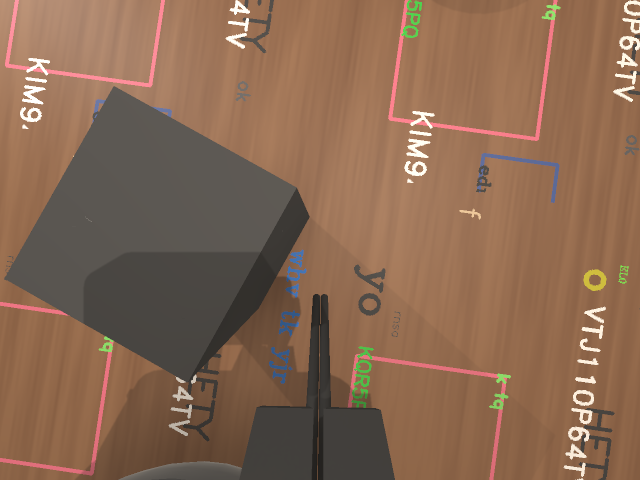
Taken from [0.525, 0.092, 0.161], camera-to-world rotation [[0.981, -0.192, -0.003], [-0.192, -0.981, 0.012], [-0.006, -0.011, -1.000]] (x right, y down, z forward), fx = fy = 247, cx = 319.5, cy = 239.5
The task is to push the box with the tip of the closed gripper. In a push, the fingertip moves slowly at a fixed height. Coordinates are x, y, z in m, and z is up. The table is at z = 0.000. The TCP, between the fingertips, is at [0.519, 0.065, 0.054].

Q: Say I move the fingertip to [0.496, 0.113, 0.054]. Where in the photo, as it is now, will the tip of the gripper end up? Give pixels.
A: [246, 207]

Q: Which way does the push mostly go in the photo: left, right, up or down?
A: up

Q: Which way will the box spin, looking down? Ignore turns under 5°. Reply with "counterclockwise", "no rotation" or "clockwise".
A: counterclockwise

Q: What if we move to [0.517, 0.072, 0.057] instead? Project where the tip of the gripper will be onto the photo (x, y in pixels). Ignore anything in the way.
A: [312, 292]

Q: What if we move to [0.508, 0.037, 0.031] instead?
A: [309, 352]

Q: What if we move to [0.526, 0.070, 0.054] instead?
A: [334, 291]

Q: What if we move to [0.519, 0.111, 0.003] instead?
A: [307, 215]

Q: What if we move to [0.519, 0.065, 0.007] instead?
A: [320, 286]

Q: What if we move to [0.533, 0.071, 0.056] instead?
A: [350, 286]

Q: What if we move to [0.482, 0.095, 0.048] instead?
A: [227, 254]
